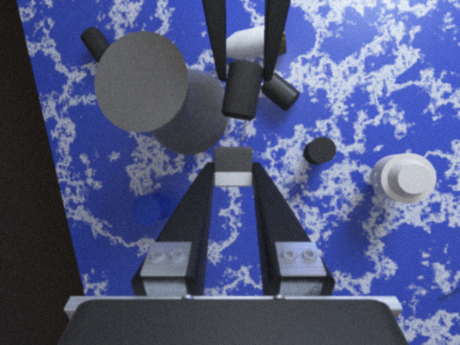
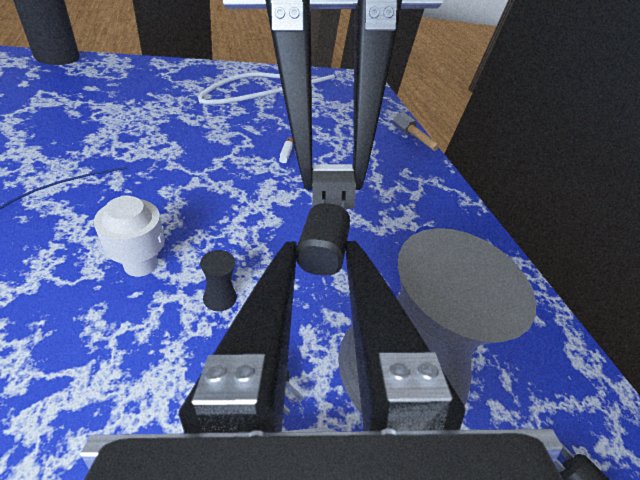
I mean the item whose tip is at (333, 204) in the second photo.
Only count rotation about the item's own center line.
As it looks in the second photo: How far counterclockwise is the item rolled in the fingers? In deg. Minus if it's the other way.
0
